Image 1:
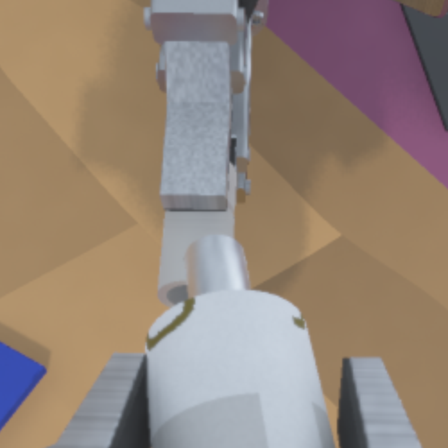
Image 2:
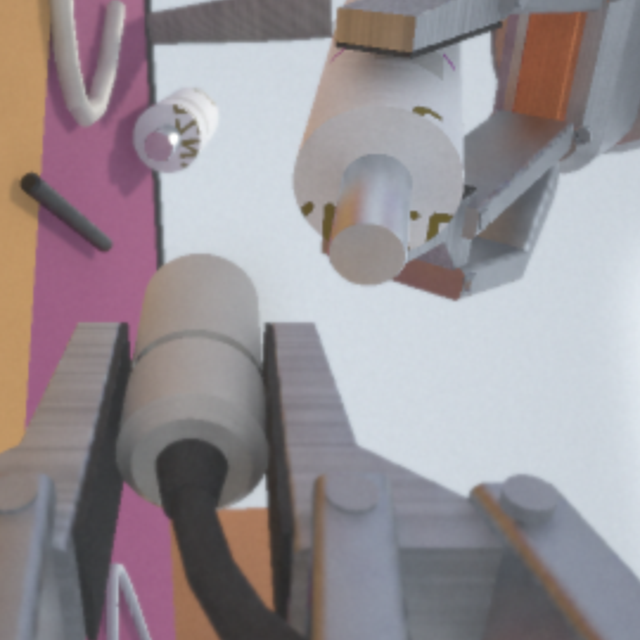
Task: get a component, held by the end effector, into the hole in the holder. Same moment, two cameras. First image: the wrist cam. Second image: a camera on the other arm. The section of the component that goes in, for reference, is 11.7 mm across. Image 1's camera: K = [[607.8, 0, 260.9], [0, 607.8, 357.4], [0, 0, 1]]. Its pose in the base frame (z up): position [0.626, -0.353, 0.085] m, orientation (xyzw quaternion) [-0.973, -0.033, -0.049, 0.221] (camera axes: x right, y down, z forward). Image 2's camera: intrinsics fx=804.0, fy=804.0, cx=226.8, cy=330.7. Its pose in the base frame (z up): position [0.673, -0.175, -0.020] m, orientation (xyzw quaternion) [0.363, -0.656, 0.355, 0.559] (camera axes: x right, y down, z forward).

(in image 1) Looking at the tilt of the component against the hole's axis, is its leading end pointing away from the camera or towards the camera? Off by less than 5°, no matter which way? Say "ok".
Away
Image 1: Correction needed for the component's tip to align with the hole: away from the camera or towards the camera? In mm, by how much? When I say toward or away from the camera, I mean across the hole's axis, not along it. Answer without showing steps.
25.1 mm away
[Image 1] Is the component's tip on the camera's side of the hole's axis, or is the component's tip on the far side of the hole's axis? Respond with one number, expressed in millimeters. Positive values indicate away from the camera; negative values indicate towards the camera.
-25.1
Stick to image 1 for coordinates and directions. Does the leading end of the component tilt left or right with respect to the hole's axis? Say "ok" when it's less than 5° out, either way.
Left
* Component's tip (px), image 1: [214, 255]
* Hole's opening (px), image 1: [194, 297]
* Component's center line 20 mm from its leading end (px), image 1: [226, 339]
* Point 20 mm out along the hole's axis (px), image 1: [188, 379]
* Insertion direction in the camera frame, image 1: [0.02, -0.93, 0.36]
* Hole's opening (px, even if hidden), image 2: [201, 305]
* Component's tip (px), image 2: [366, 255]
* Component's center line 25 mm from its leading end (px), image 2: [378, 172]
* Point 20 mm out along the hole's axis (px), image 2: [204, 249]
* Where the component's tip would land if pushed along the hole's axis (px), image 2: [369, 264]
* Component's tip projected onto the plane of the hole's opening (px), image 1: [214, 241]
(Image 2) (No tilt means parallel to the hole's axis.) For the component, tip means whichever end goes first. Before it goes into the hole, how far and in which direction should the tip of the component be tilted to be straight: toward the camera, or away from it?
8° toward the camera
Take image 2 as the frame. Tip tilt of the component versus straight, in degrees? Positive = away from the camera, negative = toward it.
+8°
